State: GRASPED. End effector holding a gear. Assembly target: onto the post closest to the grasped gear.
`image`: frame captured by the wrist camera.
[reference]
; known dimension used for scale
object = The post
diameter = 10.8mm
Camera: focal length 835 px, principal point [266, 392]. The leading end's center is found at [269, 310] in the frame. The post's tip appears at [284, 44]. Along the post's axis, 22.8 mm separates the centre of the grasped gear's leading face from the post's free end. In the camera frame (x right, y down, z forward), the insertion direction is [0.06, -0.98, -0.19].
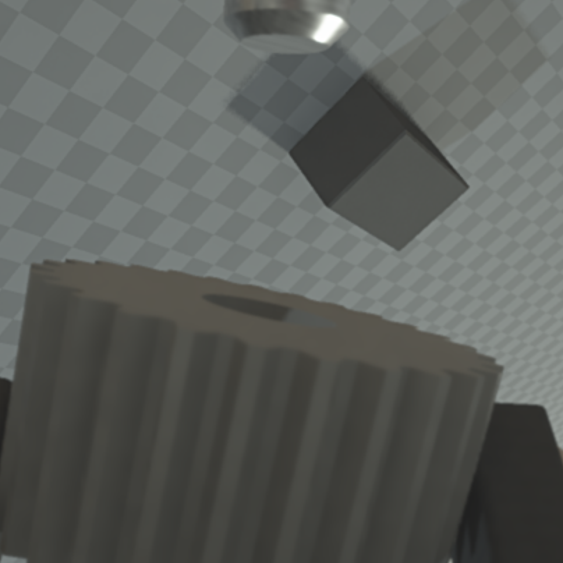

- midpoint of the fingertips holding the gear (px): [236, 429]
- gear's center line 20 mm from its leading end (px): [224, 517]
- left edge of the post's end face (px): [241, 42]
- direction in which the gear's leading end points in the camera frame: [0.21, -0.95, -0.21]
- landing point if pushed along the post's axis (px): [284, 38]
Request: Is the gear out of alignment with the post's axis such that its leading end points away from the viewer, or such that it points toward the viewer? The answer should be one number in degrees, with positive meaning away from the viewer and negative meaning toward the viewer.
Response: -1.2
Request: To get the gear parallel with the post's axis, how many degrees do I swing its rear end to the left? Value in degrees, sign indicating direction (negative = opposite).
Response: -8.9
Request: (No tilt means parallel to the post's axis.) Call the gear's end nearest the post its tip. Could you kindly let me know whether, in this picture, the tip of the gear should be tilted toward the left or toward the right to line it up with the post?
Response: The tip should be tilted toward the left.
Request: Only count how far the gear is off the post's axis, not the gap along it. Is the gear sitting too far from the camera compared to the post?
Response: No
